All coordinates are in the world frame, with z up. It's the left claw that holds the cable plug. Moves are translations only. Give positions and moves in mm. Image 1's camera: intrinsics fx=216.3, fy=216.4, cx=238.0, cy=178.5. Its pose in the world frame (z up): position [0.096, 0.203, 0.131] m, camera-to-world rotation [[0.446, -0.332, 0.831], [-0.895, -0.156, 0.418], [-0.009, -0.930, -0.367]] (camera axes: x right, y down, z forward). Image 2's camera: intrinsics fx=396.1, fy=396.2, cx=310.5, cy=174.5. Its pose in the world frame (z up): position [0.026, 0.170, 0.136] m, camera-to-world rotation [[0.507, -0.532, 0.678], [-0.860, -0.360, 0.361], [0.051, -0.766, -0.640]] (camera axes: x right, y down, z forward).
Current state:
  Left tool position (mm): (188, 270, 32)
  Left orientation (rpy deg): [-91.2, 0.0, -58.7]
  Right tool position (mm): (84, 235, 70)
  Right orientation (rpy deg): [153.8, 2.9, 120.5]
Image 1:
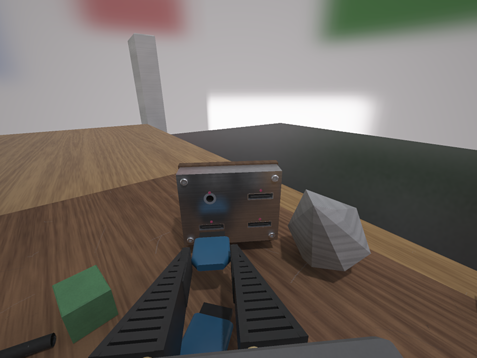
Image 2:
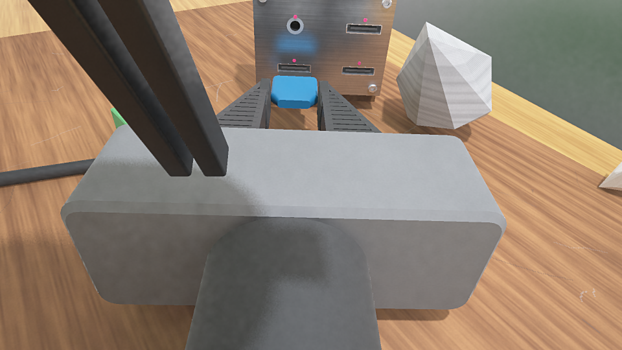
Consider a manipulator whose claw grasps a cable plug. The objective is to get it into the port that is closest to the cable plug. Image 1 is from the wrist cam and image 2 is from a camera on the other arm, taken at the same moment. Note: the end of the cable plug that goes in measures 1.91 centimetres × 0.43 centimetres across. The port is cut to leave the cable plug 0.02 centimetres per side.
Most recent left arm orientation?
[-91.2, 0.0, -58.7]
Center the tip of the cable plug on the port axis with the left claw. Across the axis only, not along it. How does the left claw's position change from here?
(0, 1, 0)
